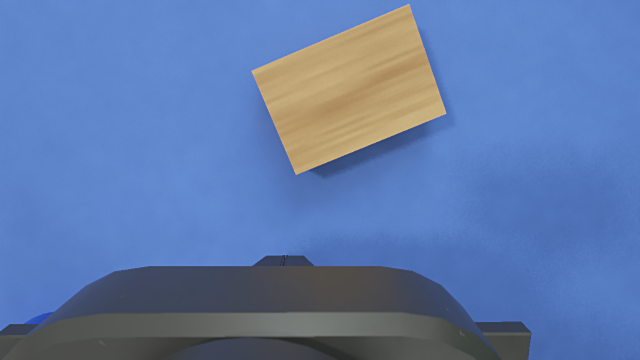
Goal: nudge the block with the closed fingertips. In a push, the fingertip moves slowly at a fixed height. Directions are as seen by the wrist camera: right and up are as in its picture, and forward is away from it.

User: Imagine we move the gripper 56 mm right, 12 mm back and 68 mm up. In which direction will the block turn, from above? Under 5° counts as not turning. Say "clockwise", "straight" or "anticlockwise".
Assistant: anticlockwise

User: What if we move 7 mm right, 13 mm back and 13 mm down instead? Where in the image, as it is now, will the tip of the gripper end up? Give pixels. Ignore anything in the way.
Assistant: (301, 300)
